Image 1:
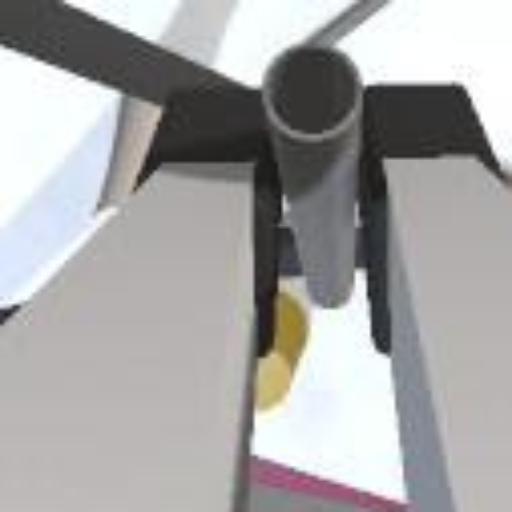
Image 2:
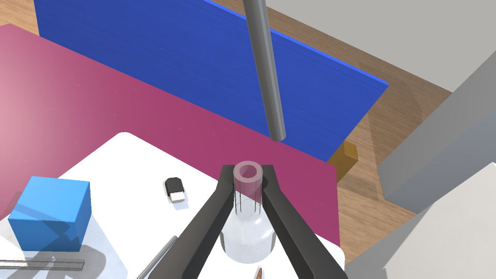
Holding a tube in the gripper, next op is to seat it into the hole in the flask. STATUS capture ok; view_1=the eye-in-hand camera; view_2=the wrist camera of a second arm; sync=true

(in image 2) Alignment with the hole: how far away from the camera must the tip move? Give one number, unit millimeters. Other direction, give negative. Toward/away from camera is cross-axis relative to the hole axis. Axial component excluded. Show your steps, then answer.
Tip at (278,136), hole at (248,171)
Gap along the axis ≈ 18.7 mm
Pushed straight in, it lands at (275,166)
Its miss has a component of 6.3 px farther from the camera
Scale that way ≈ 1.58 px/mm
Offset = 6.3 / 1.58 = 4.0 mm
=> -4.0
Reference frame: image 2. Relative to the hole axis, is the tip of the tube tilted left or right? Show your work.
Tip at (278,136)
50 mm back along its center line: (256,14)
If it were straight, that would be at (290,10)
The difference has a component of 33.7 px left
At about 3.31 px/mm, that's 33.7 / 3.31 = 10.2 mm
Its tail end leans asin(10.2 / 50) = 12° that way, so its tip points right
=> right
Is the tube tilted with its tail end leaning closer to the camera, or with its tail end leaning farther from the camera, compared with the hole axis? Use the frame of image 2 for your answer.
closer
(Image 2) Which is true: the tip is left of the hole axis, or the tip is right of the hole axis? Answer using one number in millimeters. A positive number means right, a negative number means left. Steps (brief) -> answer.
Tip at (278,136), hole at (248,171)
Gap along the axis ≈ 18.7 mm
Pushed straight in, it lands at (275,166)
Its miss has a component of 26.9 px right
Scale that way ≈ 2.14 px/mm
Offset = 26.9 / 2.14 = 12.6 mm
=> 12.6
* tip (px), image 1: (330,286)
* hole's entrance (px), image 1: (309,188)
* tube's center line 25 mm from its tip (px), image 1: (328,266)
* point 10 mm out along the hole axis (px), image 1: (309,191)
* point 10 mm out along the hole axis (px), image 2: (248,155)
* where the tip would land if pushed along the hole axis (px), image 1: (329,273)
